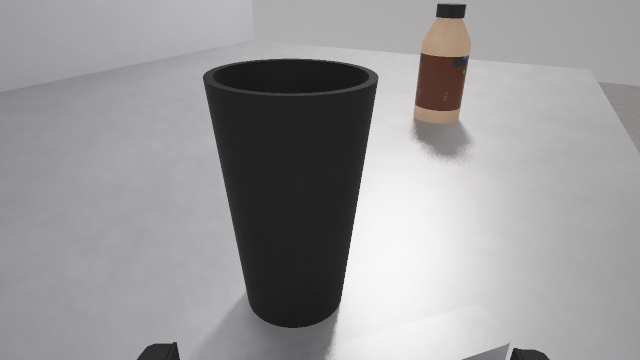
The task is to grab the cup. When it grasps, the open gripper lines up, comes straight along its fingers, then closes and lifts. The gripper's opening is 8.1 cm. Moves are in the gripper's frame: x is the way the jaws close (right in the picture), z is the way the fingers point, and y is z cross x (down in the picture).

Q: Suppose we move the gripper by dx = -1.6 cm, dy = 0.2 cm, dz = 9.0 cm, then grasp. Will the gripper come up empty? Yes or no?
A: No

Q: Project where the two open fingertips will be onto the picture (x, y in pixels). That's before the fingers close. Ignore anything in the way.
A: (206, 188) and (389, 191)

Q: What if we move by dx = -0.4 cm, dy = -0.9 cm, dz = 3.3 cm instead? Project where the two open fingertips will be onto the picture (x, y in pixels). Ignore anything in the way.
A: (196, 243) and (461, 247)

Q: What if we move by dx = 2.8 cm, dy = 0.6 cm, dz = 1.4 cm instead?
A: (295, 327) and (582, 332)

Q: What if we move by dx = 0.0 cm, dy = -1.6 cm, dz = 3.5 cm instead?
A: (208, 217) and (474, 222)

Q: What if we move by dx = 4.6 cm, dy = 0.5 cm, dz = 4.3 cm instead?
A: (354, 261) and (591, 265)
